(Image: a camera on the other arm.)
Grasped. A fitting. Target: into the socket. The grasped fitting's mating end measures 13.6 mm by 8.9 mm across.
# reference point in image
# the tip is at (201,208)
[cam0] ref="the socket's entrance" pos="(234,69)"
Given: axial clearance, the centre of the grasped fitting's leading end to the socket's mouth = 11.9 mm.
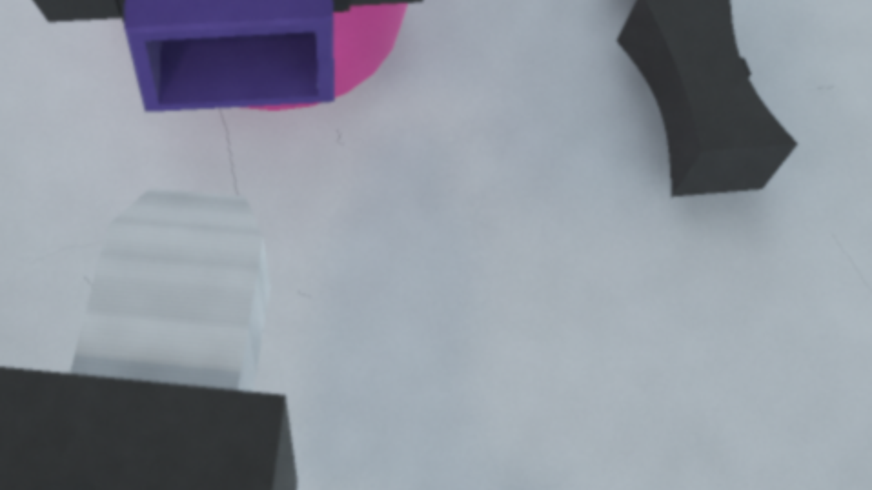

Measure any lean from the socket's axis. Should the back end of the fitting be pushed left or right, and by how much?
Right, 10°
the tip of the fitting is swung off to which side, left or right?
right
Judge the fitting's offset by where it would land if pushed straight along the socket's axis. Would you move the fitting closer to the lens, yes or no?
Yes
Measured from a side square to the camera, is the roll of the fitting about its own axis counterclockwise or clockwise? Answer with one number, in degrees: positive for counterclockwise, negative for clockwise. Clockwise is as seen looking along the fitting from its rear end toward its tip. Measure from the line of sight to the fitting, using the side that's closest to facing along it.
12
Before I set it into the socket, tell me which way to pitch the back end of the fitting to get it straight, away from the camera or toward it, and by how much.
Away from the camera by 2°
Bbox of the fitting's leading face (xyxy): [149, 188, 250, 228]
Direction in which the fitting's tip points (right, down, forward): [0.11, -0.76, 0.63]
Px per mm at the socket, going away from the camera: 6.0
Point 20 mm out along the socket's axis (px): (237,266)
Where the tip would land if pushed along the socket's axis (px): (201,98)
